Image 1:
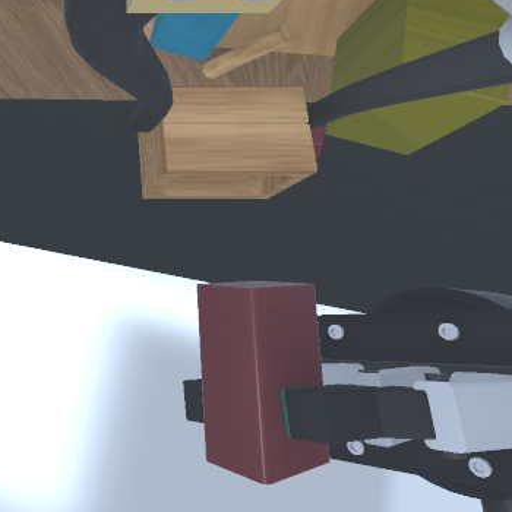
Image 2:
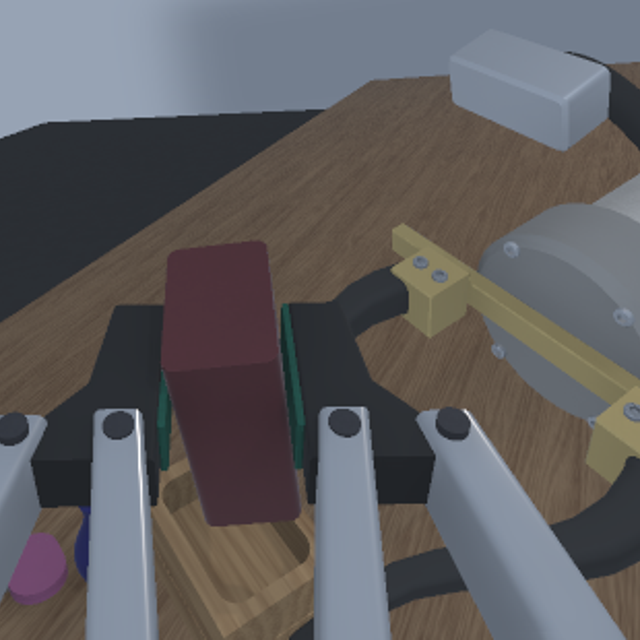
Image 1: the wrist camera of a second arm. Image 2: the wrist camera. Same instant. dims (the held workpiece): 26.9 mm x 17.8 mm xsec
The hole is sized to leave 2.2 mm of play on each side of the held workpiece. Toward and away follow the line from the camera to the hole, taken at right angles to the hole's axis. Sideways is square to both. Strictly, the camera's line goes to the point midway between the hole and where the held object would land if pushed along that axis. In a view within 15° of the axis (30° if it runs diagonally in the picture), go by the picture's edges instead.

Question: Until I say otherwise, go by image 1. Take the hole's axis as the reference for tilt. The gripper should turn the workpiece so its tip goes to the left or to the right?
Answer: So the tip goes to the left.
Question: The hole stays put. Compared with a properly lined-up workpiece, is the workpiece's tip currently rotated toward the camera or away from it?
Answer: The tip is rotated 8° toward the camera.
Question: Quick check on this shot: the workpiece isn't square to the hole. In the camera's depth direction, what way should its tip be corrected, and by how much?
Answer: Away from the camera, 8°
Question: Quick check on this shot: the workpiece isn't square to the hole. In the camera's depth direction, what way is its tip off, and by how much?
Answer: Toward the camera, 8°
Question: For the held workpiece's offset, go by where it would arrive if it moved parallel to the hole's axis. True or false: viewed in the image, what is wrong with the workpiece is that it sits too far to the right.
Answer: True
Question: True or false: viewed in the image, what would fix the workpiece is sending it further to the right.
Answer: False
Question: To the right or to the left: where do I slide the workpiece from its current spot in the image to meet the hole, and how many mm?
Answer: To the left, 5.2 mm
